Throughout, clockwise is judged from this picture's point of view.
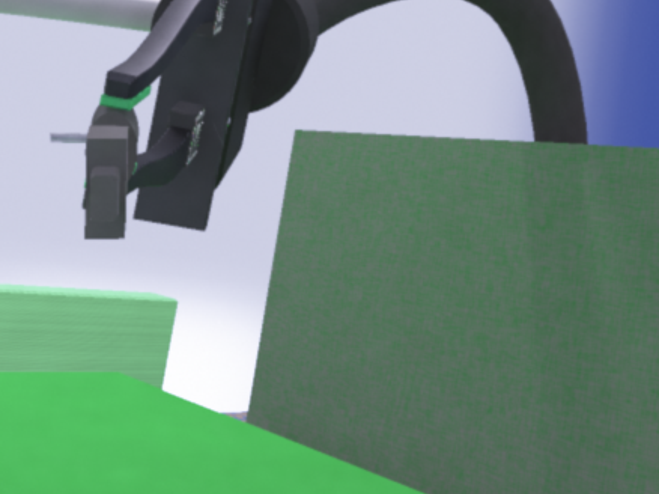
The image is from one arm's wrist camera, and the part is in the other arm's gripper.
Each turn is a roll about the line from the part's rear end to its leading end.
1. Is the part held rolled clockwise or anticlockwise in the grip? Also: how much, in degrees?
8° anticlockwise
